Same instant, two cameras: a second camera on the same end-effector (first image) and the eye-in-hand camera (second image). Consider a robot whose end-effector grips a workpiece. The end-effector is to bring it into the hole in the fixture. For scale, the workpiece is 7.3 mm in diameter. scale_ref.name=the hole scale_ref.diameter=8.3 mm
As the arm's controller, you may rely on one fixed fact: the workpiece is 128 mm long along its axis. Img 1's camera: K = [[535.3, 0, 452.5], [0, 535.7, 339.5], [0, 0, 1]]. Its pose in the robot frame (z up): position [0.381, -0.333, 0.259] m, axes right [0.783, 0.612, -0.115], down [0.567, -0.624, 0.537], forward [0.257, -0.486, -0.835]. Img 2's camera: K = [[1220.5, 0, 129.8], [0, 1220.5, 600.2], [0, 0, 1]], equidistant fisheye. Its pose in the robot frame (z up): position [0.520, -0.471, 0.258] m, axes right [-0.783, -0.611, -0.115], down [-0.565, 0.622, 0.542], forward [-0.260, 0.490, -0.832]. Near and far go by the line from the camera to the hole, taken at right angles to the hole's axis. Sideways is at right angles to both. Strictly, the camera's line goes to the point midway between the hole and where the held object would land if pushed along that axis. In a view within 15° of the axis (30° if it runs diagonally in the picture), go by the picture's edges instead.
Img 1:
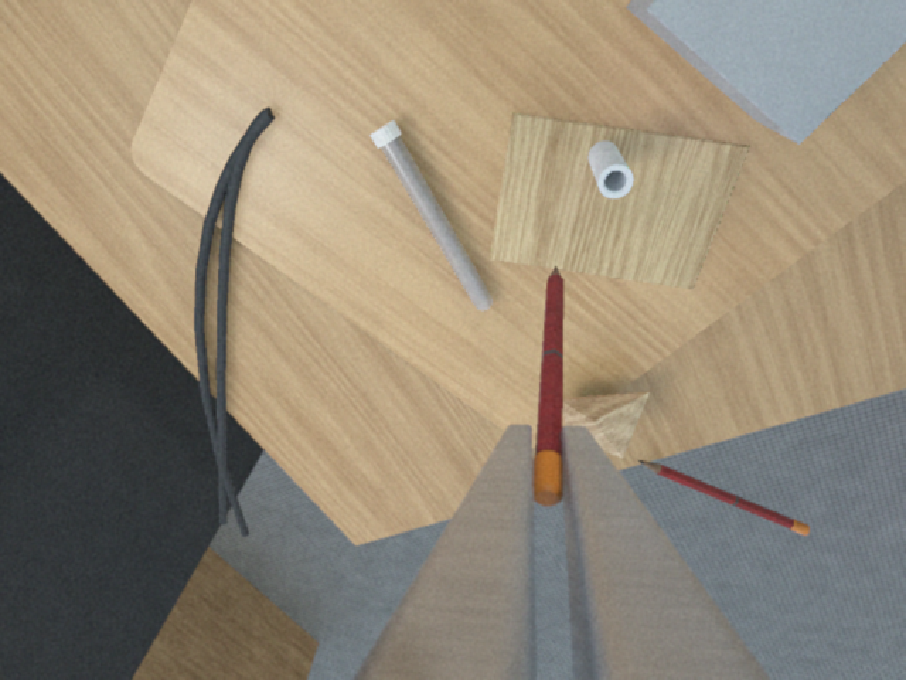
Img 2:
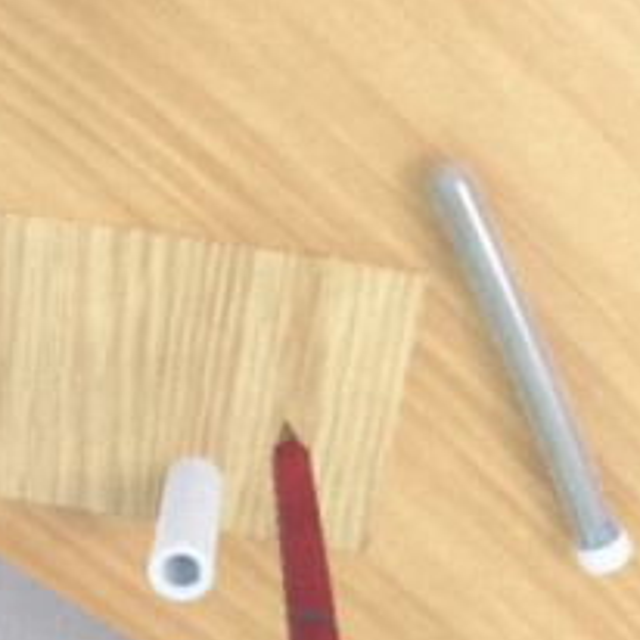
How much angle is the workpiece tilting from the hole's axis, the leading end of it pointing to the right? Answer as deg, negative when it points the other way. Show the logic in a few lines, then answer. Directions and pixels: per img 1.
Leading end at (555, 266)
50 mm back along its center line: (553, 326)
If it were straight, that would be at (562, 327)
The difference has a component of 8.2 px to the left
At about 2.9 px/mm, that's 8.2 / 2.9 = 2.8 mm
Its rear end leans asin(2.8 / 50) = 3° that way, so its leading end points to the right
Answer: +3
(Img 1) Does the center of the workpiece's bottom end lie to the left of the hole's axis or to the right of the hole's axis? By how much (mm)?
left, 30.9 mm
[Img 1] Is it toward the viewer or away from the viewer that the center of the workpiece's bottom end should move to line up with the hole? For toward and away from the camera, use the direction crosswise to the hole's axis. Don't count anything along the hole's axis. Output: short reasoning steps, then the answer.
Img 1: leading end at (555, 266), hole at (615, 181)
Img 2: leading end at (285, 421), hole at (180, 572)
Let g be the gap along the axis, d the offset away from img 1's camera, and s the offset to the right in img 1
s ≈ -30.9 mm
In img 1 it looks 19.8 mm out along the axis: 0.32 g + 0.93 d + 0.2 s = 19.8
In img 2 it looks -31.5 mm out along the axis: 0.53 g - 0.76 d + 0.38 s = -31.5
Solving: g = 1.9 mm, d = 27.3 mm
Answer: toward
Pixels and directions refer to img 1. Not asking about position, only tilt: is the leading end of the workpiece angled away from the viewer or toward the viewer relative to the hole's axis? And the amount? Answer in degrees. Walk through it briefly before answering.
Leading end at (555, 266)
50 mm back along its center line: (553, 326)
If it were straight, that would be at (562, 327)
The difference has a component of 2.7 px toward the viewer
At about 2.45 px/mm, that's 2.7 / 2.45 = 1.1 mm
Its rear end leans asin(1.1 / 50) = 1° that way, so its leading end points away from the viewer
Answer: away, 1 degree
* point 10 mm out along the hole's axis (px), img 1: (619, 189)
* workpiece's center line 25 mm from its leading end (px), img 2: (293, 482)
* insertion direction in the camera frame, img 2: [0.12, -0.54, 0.83]
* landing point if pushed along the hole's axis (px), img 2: (285, 417)
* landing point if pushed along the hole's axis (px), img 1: (555, 264)
